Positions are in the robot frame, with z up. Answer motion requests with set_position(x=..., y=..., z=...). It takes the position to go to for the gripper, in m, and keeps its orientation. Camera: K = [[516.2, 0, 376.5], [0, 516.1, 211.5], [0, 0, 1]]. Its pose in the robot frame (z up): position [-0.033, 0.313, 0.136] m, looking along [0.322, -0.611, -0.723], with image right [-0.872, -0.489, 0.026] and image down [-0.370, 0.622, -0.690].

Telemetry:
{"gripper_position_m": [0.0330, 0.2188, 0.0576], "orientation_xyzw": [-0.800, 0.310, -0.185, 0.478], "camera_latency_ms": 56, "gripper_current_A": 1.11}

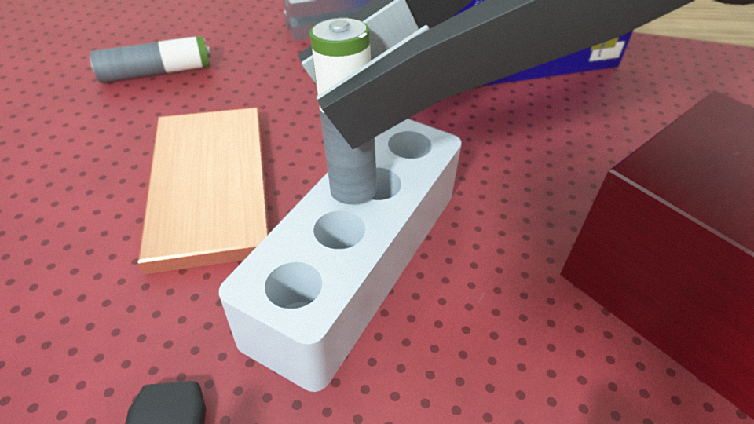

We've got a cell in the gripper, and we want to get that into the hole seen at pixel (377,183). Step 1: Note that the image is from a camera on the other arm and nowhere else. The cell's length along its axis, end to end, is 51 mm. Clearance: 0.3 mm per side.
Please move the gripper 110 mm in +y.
set_position(x=0.0330, y=0.3288, z=0.0576)

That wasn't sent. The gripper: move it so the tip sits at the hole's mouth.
set_position(x=0.0286, y=0.2117, z=0.0568)
